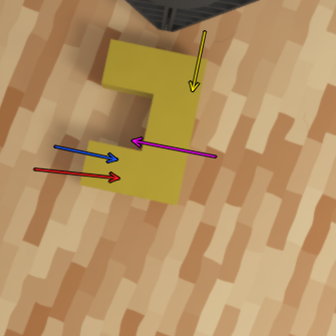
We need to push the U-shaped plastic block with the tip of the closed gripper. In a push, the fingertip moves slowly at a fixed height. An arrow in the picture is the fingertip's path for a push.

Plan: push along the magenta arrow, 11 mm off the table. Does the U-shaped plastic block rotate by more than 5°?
Yes
